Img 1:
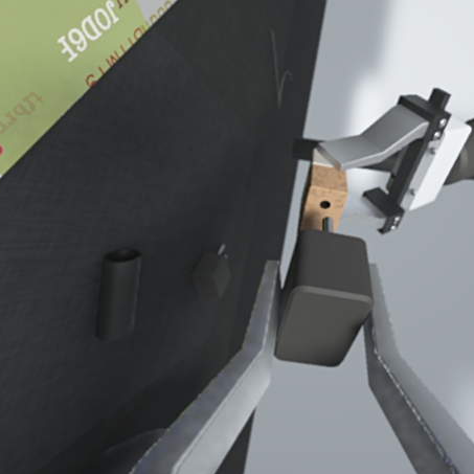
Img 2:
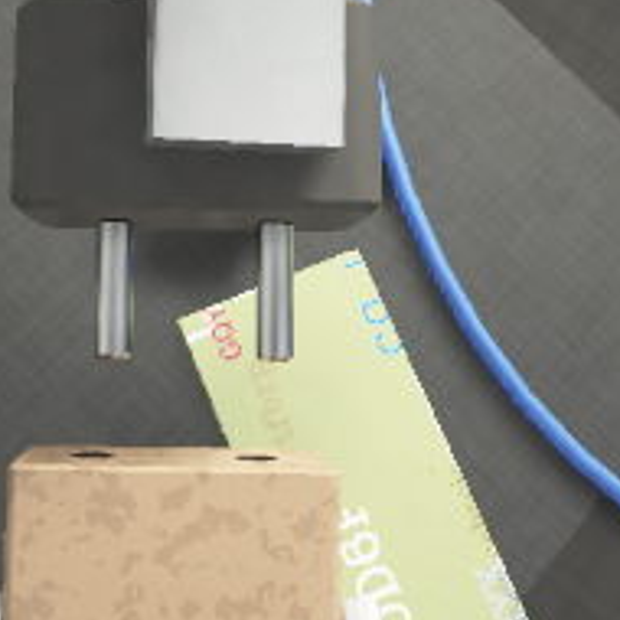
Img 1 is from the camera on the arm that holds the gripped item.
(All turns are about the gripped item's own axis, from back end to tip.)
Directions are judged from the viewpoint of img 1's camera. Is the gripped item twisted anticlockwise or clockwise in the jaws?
clockwise

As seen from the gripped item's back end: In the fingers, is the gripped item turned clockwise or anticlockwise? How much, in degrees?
12.7° clockwise

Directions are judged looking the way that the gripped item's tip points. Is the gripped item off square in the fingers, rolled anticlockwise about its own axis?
no

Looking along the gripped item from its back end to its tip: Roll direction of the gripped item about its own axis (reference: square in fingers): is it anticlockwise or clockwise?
clockwise
